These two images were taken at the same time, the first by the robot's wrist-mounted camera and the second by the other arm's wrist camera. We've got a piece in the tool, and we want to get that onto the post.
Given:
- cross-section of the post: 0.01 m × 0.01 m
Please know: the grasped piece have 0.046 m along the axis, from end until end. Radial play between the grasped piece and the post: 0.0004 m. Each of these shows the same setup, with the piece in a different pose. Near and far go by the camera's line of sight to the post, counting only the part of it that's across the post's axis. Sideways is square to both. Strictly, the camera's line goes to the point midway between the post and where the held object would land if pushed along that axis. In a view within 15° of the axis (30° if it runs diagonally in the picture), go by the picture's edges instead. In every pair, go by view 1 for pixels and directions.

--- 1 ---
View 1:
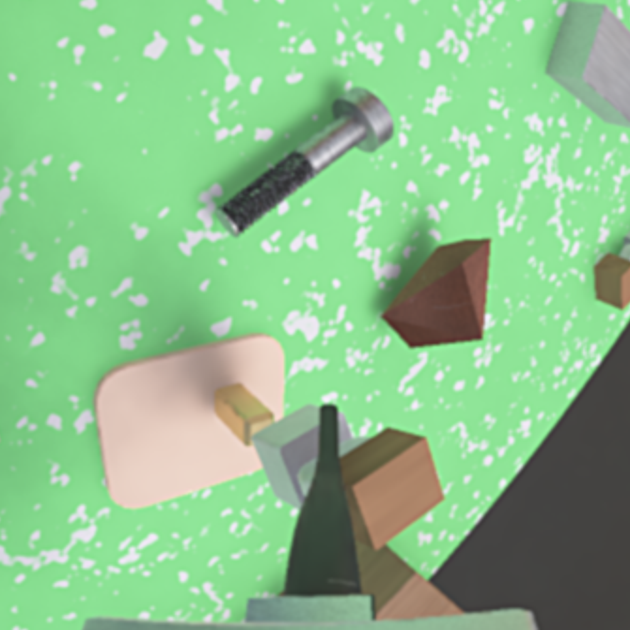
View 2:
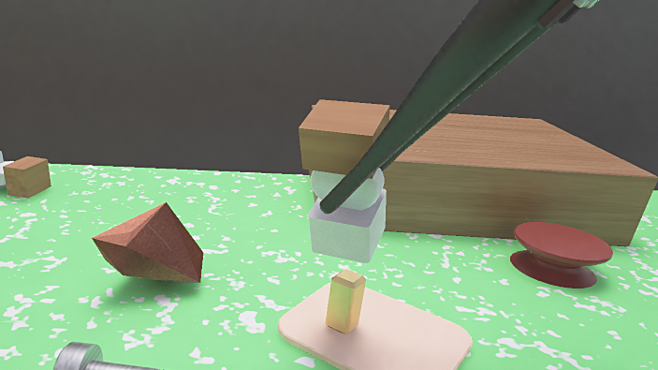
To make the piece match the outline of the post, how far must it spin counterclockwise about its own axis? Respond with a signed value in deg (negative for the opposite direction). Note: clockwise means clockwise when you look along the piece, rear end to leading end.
-12
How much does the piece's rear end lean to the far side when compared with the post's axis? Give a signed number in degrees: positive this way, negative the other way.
-16
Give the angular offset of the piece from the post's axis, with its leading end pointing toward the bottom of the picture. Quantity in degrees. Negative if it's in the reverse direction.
11
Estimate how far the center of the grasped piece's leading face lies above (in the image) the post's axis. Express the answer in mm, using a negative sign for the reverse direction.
2
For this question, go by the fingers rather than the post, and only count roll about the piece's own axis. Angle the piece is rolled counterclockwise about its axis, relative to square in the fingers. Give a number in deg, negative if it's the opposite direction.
5
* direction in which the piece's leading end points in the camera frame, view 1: [-0.55, 0.00, 0.84]

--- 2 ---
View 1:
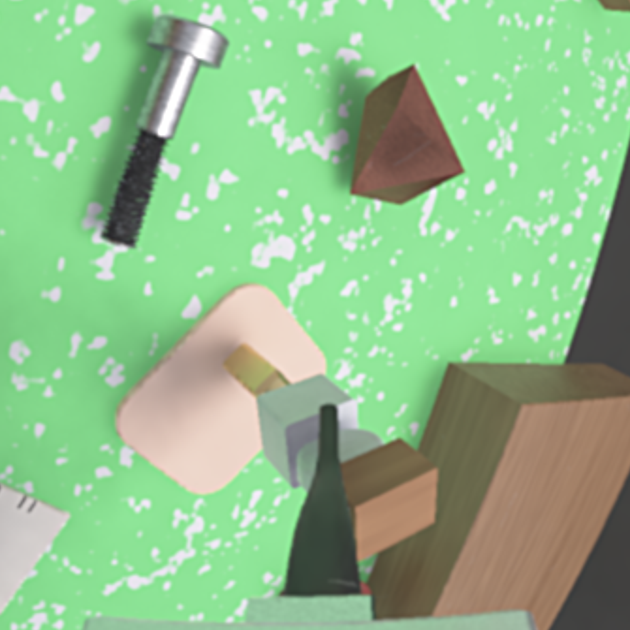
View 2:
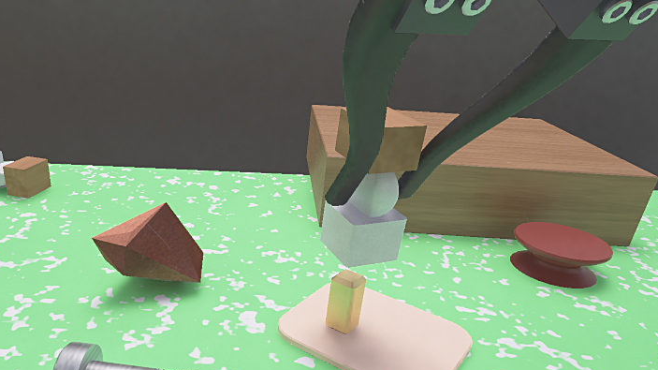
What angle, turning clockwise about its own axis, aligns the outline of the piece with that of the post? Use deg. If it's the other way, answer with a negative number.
-31
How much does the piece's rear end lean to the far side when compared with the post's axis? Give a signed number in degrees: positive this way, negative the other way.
-2
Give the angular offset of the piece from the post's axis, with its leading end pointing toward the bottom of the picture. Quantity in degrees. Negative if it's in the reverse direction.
-2
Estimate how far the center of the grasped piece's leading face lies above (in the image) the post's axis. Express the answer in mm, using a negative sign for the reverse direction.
-1
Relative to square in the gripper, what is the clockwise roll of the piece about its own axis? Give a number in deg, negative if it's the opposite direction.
0
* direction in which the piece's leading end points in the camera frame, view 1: [-0.52, -0.33, 0.78]

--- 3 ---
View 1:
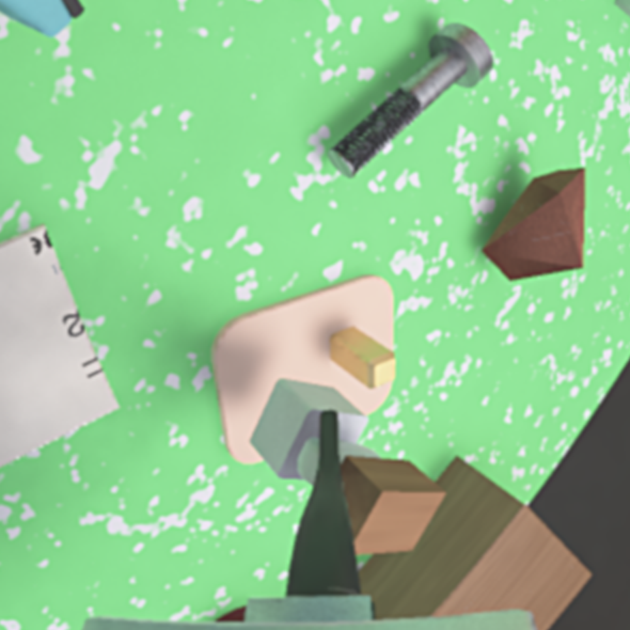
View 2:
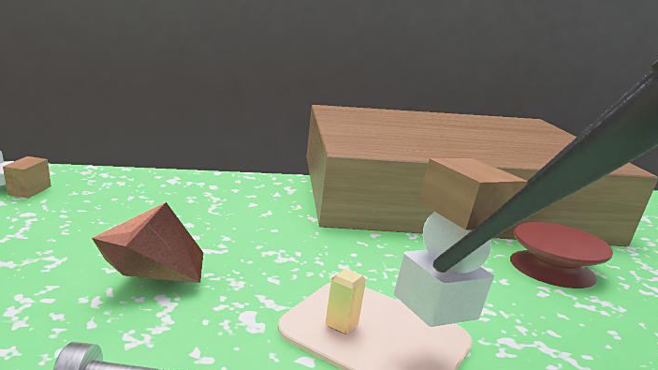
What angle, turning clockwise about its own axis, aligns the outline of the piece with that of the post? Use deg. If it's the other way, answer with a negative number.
-31
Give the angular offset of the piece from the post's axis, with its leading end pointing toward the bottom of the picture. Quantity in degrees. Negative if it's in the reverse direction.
-3
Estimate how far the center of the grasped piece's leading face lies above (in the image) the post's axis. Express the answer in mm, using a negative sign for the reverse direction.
-24
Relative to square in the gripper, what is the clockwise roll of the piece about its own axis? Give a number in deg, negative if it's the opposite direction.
31
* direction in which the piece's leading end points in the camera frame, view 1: [-0.54, -0.39, 0.75]
